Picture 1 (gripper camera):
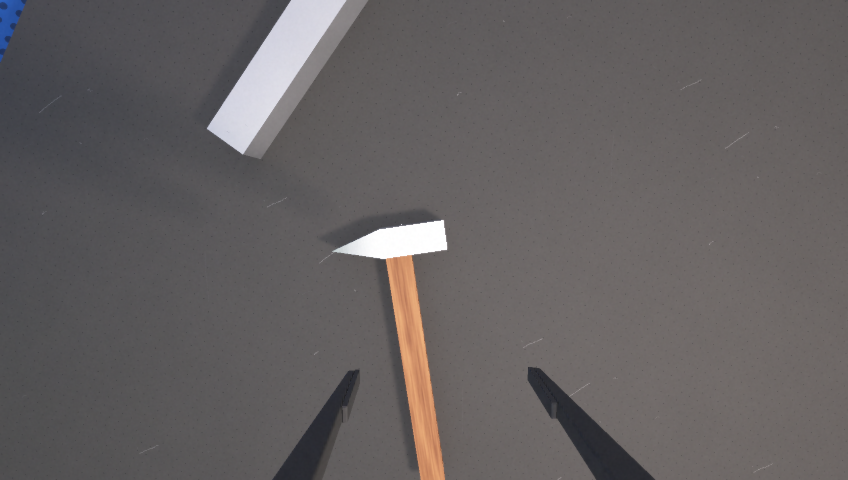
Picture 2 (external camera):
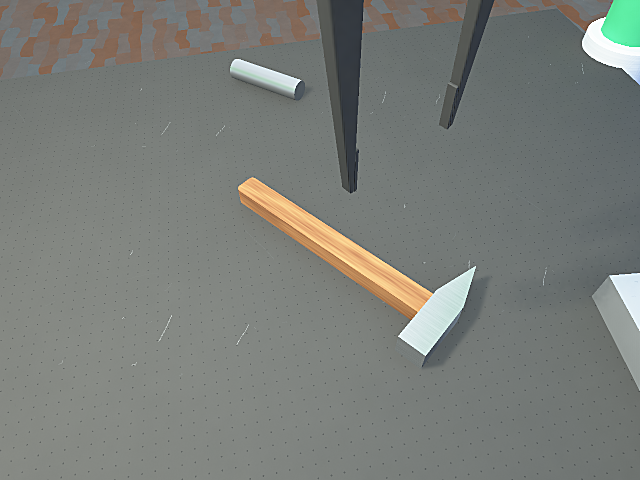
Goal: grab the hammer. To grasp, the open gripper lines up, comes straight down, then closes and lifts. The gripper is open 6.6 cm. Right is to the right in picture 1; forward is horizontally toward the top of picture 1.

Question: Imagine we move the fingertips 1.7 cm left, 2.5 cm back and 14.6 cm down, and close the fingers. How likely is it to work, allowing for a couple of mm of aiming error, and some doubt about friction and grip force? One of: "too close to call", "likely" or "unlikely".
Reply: too close to call

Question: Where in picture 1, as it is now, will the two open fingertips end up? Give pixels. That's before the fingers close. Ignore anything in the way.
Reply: (368, 316) and (449, 315)

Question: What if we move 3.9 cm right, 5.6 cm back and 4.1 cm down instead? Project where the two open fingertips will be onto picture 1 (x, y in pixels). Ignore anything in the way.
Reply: (449, 438) and (574, 436)

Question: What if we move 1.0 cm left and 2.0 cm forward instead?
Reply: (333, 326) and (504, 323)

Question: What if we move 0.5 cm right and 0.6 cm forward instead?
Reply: (372, 359) and (540, 357)

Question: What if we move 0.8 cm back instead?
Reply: (360, 395) and (526, 393)
